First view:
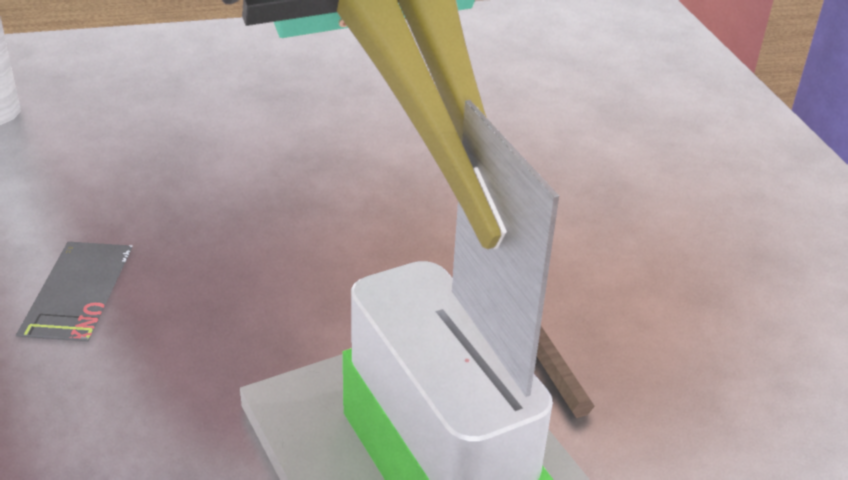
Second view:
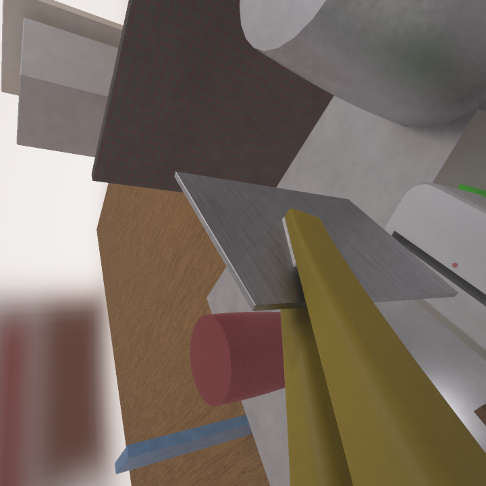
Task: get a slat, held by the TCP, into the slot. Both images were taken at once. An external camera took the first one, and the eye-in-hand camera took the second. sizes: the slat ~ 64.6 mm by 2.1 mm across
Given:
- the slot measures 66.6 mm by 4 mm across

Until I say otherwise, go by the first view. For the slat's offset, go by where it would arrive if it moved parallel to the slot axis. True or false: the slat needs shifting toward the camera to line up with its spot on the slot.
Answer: False

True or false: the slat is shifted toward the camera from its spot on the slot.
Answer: True

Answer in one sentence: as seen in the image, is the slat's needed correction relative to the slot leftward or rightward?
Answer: Its needed correction is leftward.

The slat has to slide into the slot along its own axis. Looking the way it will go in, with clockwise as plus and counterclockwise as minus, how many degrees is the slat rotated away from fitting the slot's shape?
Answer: +4°

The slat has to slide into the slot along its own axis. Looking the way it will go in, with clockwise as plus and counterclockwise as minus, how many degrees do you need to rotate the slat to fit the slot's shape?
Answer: -4°

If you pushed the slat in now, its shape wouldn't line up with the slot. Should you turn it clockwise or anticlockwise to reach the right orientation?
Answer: Turn it anticlockwise.
